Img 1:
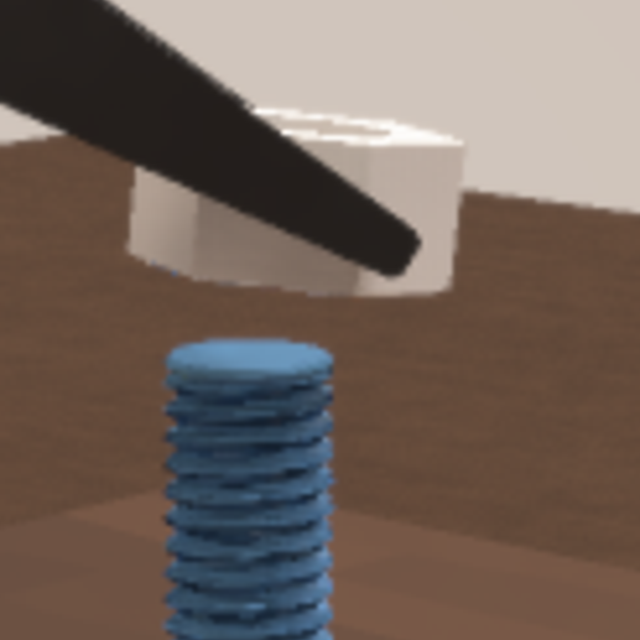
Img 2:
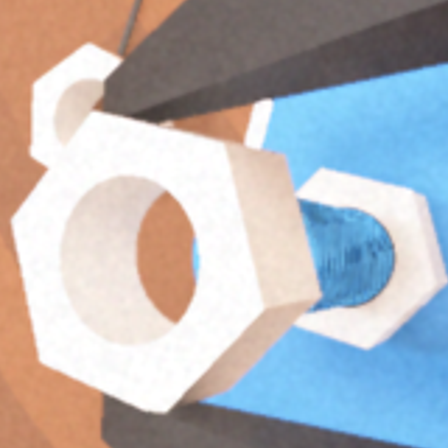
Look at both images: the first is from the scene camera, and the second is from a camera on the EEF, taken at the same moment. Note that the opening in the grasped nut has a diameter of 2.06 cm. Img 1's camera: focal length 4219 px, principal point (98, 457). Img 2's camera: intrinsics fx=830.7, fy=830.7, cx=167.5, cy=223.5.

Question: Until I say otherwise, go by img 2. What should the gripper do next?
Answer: Tilt the grasped nut's back end 2° toward the top of the picture and 6° toward the viewer, pivoting on its leading end. Shift the grasped nut 4 mm toward the viewer. Then push it straight on.
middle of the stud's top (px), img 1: (249, 354)
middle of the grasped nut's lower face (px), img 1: (287, 273)
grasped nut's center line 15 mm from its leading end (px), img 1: (301, 142)
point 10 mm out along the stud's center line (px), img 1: (249, 268)
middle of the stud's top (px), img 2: (252, 256)
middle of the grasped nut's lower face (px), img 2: (197, 255)
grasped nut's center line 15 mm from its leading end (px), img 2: (135, 259)
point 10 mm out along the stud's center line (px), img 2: (225, 256)
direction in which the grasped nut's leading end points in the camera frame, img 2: [0.53, 0.00, 0.85]
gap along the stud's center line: 9 mm
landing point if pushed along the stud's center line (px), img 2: (223, 255)
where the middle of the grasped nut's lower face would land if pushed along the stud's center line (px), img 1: (287, 354)
